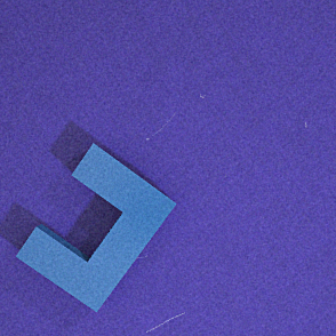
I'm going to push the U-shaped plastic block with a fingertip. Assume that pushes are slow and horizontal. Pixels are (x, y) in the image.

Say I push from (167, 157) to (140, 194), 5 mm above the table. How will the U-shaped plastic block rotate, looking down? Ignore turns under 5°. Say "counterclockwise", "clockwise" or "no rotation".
no rotation
